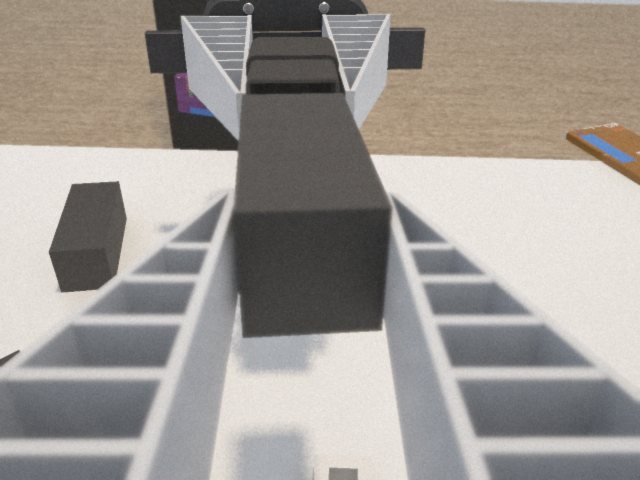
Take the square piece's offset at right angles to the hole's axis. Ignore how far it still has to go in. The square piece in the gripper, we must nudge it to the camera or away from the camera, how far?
Away from the camera, 6 mm.
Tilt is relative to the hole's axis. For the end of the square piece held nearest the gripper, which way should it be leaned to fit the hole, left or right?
left
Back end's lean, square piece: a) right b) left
a
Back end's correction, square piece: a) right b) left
b
